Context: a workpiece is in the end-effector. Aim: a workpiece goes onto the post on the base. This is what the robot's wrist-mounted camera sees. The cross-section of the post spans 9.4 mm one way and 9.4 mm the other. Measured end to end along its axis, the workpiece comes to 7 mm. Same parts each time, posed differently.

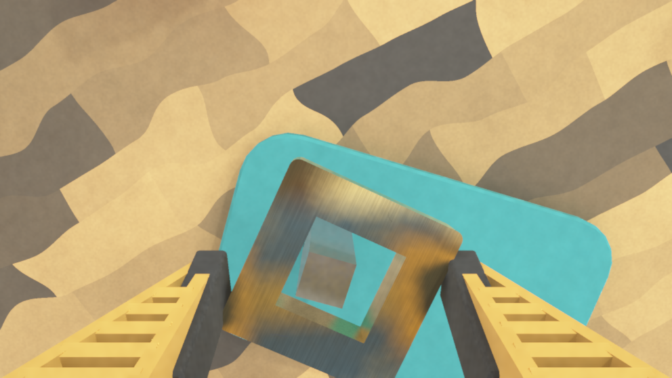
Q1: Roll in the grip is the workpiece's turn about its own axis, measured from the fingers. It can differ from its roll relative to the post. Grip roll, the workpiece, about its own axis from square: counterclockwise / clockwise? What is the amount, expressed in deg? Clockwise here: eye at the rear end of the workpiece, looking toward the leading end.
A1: 25° clockwise
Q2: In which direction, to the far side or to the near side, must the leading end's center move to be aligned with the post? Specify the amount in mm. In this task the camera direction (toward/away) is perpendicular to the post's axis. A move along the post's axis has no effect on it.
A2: 4 mm to the far side
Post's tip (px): x=325, y=280
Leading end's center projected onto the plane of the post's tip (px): x=338, y=259

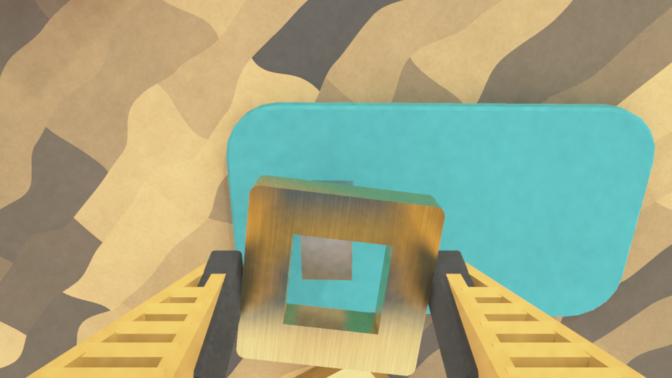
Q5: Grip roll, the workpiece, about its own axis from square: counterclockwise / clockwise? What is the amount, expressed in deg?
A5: 7° clockwise
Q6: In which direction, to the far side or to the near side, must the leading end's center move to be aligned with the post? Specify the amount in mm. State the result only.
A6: 0 mm
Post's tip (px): x=326, y=258
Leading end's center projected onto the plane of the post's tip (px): x=337, y=260

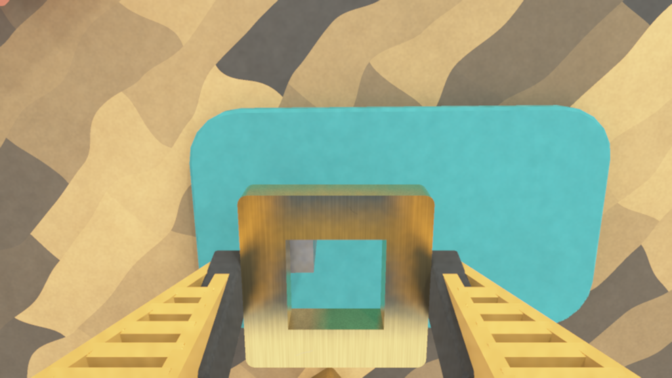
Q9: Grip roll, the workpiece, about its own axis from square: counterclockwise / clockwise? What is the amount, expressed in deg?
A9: 0°
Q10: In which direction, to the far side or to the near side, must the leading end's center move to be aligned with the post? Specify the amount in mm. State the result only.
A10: 2 mm to the near side
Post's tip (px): x=286, y=248
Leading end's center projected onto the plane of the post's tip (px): x=336, y=265

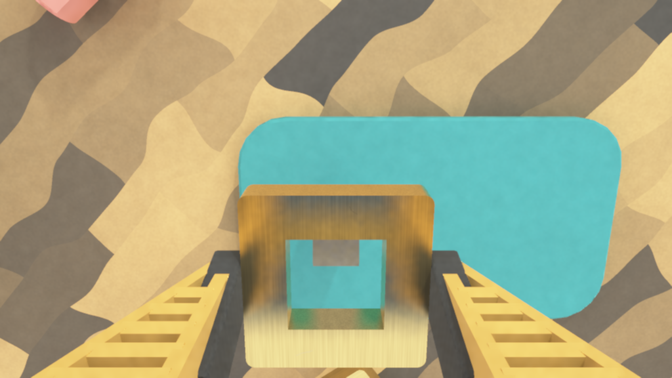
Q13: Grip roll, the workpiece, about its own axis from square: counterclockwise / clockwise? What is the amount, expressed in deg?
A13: 0°
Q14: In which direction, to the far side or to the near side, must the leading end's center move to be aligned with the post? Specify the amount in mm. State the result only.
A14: 0 mm
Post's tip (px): x=336, y=244
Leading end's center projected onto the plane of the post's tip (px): x=336, y=244

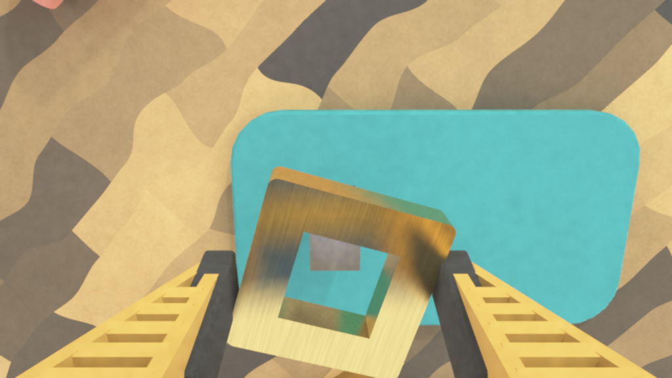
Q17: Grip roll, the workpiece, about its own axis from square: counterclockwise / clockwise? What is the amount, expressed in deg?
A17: 17° clockwise
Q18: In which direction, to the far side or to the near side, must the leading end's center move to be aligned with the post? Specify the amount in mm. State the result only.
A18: 2 mm to the near side
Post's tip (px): x=334, y=247
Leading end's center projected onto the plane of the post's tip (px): x=336, y=258

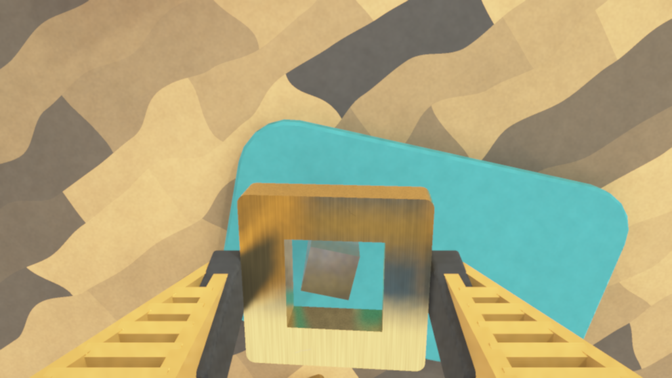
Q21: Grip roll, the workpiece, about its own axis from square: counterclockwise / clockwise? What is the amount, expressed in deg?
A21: 0°
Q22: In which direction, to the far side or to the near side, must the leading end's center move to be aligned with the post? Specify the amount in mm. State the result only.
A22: 3 mm to the far side
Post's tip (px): x=329, y=274
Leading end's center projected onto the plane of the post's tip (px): x=337, y=258

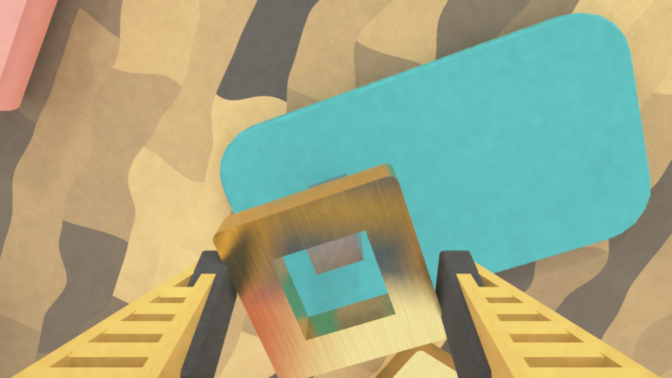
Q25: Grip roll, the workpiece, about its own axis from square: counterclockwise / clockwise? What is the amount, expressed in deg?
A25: 20° counterclockwise
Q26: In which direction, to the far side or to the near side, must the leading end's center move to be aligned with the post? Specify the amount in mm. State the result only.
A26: 2 mm to the near side
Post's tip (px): x=331, y=246
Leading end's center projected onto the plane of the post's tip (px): x=335, y=256

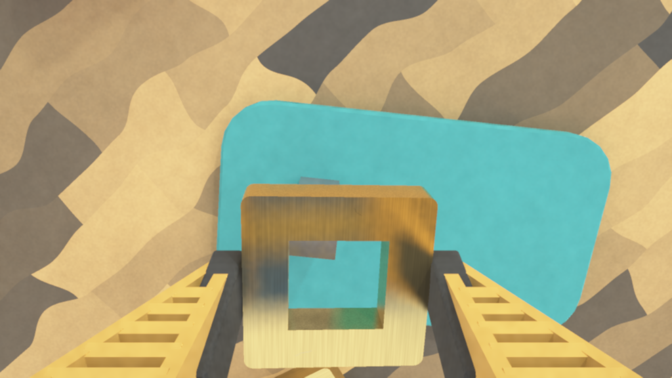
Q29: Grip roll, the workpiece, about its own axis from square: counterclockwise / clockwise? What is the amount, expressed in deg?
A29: 2° clockwise
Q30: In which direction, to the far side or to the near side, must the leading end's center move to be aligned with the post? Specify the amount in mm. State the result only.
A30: 3 mm to the near side
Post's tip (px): x=313, y=235
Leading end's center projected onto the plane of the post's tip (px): x=334, y=249
